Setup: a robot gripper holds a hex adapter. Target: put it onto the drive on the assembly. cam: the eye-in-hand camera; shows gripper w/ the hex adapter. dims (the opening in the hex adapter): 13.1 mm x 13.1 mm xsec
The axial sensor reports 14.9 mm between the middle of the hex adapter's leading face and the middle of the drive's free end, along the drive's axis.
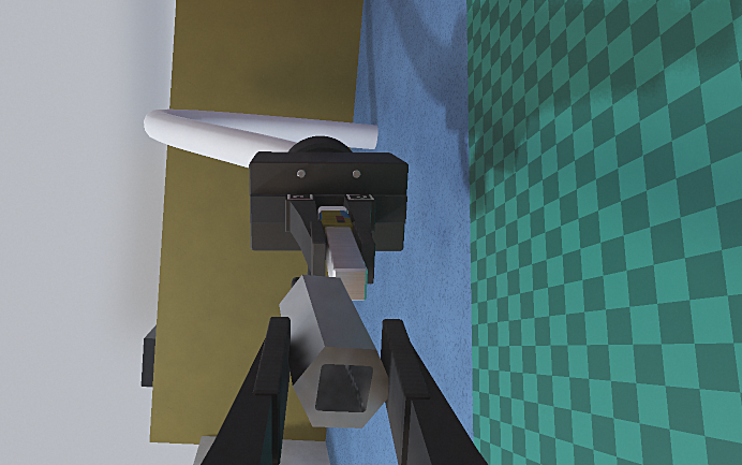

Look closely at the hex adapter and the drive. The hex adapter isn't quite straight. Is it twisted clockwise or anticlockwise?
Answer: clockwise
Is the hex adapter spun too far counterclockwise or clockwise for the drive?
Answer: Clockwise
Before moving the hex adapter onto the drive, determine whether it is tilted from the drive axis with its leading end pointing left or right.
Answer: Left
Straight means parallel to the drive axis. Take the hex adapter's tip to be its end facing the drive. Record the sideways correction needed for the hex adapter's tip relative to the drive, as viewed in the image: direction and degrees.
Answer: Right, 6°
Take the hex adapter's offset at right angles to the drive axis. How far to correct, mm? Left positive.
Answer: -13 mm
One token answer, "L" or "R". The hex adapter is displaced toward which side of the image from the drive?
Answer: L
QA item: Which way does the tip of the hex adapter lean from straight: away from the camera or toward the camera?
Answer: The tip leans 2° toward the camera.
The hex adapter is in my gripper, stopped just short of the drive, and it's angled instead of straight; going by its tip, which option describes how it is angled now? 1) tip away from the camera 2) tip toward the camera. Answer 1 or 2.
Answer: 2
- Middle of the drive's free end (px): (350, 285)
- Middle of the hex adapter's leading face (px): (316, 306)
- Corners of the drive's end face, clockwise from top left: (335, 271), (365, 271), (364, 299), (335, 299)
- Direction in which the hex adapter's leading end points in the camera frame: [-0.12, -0.27, 0.95]
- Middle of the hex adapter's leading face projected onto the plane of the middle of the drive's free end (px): (315, 290)
